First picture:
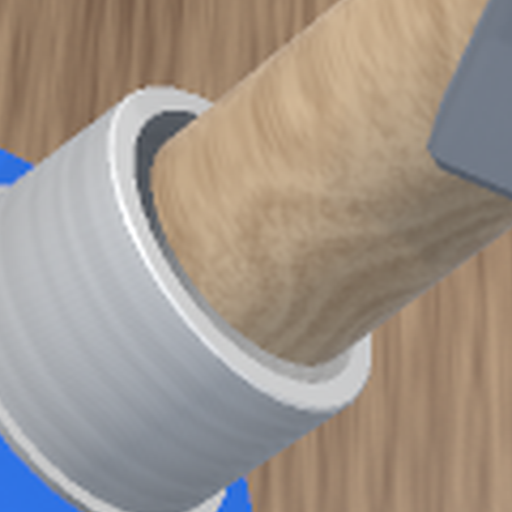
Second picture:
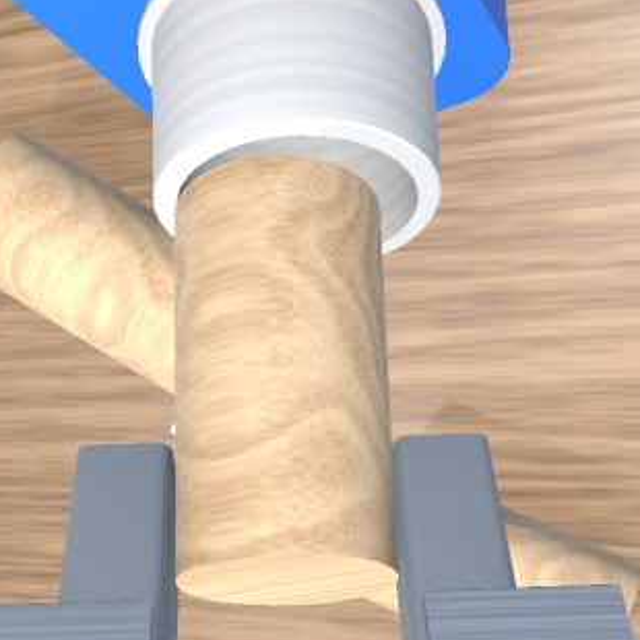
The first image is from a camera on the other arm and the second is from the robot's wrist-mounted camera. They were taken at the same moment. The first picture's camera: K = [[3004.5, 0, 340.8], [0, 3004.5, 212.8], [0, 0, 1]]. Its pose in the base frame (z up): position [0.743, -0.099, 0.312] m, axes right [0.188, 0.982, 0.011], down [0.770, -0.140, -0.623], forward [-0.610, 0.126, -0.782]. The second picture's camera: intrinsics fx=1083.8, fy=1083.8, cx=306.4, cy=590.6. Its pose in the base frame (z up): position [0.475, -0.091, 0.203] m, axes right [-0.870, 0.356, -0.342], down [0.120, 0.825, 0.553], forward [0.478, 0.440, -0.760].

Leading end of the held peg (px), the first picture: (252, 249)
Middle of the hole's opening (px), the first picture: (247, 244)
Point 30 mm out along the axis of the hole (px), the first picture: (455, 96)
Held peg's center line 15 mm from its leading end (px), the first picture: (351, 172)
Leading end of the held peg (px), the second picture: (277, 218)
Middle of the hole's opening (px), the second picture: (297, 207)
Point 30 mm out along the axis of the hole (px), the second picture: (304, 405)
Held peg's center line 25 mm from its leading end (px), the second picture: (281, 379)
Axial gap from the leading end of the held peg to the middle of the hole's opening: 1.7 mm
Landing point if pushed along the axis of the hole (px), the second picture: (277, 207)
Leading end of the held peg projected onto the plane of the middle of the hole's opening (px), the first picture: (241, 257)
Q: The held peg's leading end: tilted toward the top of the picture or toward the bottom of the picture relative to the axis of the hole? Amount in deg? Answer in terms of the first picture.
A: 2° down
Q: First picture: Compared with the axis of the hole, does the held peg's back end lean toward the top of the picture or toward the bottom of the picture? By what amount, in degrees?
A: 2° up
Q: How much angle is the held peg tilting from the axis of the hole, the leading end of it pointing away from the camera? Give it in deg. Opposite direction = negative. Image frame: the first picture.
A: 1
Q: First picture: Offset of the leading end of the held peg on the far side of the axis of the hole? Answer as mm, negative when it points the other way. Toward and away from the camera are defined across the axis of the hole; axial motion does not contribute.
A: -2.8
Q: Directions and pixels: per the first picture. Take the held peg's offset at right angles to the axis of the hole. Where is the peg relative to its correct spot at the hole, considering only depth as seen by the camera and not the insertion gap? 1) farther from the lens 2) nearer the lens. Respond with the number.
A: 2
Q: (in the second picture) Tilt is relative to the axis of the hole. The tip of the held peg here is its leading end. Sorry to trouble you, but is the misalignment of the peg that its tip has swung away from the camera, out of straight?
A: Yes
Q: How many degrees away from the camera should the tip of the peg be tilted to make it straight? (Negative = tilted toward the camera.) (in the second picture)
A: -2°
